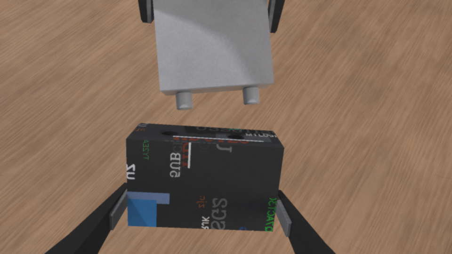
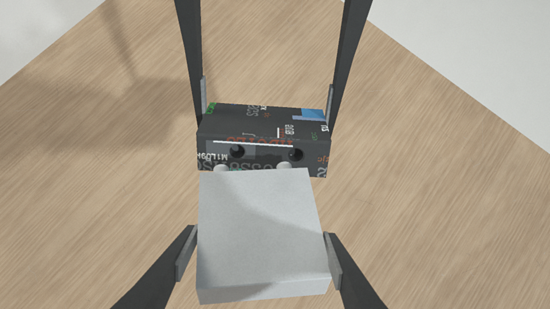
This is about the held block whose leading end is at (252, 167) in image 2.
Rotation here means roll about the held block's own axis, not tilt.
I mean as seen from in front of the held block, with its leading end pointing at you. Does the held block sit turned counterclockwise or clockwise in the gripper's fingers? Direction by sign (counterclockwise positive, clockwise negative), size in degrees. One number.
0
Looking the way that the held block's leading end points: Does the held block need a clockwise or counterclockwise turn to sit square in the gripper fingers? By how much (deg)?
0 degrees
